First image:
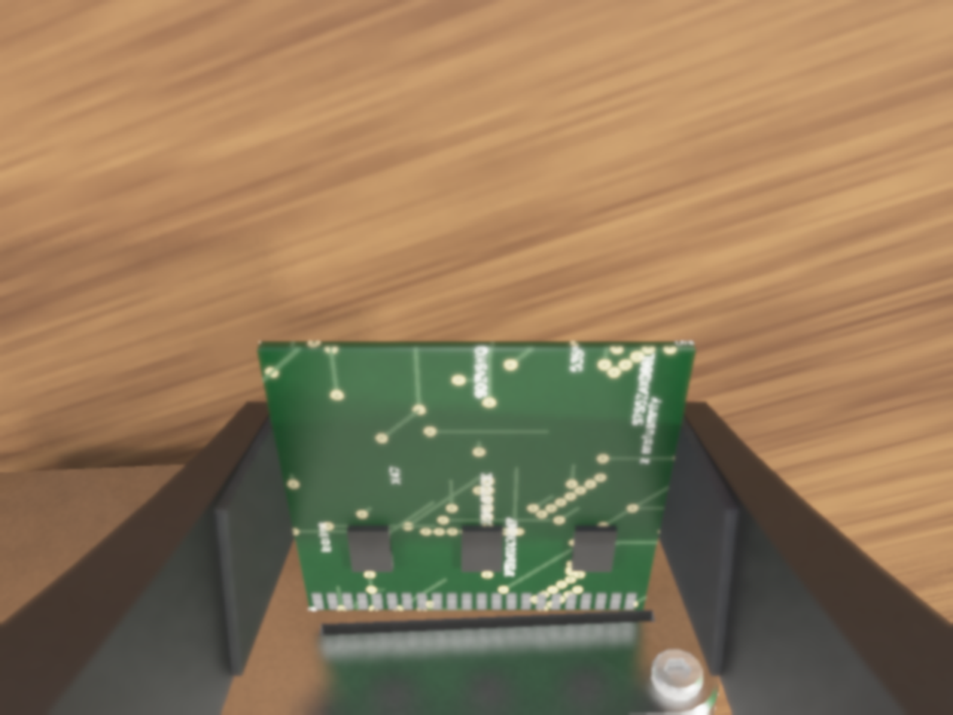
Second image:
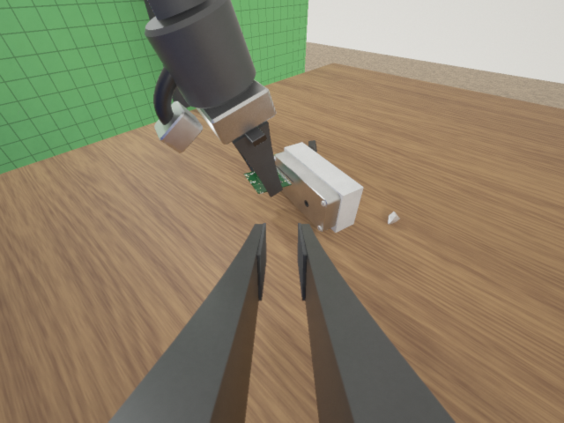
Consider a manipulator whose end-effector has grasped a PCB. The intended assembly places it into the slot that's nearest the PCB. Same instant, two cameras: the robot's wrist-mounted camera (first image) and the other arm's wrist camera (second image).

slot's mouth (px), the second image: (284, 173)
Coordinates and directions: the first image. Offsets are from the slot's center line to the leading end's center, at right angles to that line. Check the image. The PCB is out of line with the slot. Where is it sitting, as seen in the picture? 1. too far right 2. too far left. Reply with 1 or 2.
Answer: 2
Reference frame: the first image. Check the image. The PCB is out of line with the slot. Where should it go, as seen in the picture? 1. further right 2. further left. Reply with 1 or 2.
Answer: 1
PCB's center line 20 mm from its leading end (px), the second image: (269, 178)
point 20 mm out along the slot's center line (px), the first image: (481, 522)
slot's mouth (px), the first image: (486, 622)
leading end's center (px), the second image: (283, 175)
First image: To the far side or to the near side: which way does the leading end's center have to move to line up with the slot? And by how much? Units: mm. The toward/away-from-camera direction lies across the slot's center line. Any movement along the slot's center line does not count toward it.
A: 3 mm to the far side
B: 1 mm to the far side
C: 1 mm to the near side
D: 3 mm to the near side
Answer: C
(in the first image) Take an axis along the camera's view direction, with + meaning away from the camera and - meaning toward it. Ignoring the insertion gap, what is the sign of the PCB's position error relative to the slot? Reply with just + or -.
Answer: +
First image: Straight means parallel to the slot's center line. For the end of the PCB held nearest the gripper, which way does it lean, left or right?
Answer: right
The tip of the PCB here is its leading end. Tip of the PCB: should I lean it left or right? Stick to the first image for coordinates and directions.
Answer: Right.
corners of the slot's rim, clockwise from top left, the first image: (321, 623), (652, 609), (655, 621), (319, 635)
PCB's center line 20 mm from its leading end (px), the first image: (476, 510)
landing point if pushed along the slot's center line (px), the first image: (477, 615)
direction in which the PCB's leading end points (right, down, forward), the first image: [0.00, 0.76, 0.65]
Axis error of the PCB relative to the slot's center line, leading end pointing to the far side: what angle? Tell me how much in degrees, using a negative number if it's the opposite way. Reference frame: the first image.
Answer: +3
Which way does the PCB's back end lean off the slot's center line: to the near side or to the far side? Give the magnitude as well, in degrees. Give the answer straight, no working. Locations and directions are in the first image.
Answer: 3 deg to the near side
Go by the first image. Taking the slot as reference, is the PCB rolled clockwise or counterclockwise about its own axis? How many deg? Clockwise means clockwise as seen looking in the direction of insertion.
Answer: 1 deg clockwise
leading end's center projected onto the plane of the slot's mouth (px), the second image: (284, 174)
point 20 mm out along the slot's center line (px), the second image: (270, 177)
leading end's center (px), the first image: (476, 606)
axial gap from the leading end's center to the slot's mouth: 2 mm
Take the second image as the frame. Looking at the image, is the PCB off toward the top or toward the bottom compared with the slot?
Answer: It's off toward the bottom of the image.
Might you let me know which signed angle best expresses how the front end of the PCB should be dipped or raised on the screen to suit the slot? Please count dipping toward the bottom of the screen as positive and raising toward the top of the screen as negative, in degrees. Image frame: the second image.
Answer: -4°
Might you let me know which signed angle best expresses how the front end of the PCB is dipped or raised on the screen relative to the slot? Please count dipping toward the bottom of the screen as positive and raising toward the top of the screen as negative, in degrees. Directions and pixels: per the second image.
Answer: +4°
